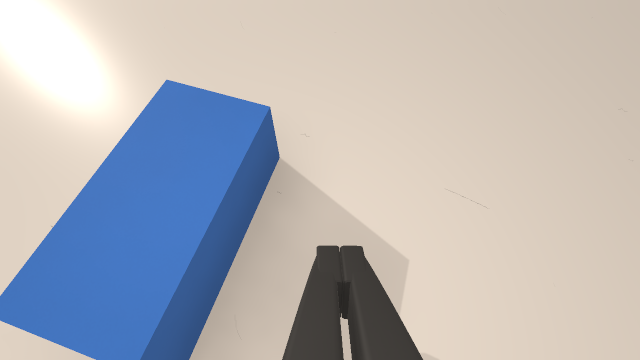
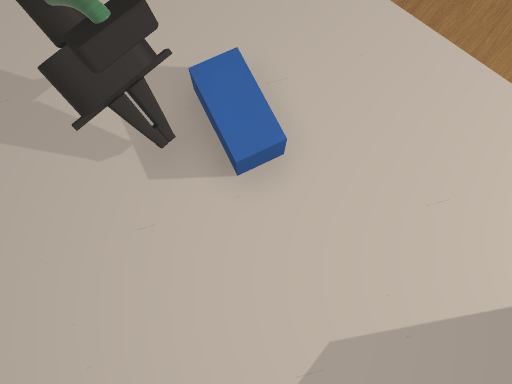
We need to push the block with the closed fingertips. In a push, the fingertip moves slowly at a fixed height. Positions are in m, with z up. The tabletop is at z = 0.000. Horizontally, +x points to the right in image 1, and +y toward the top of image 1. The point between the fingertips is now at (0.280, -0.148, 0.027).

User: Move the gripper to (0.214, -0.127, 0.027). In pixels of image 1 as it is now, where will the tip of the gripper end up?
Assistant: (189, 214)

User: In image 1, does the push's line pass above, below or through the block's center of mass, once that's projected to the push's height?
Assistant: Through it

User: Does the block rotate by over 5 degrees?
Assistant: No
